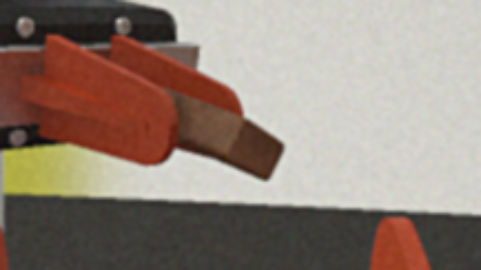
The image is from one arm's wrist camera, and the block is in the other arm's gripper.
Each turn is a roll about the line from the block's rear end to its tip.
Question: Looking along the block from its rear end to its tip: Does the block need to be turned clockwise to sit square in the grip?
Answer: Yes
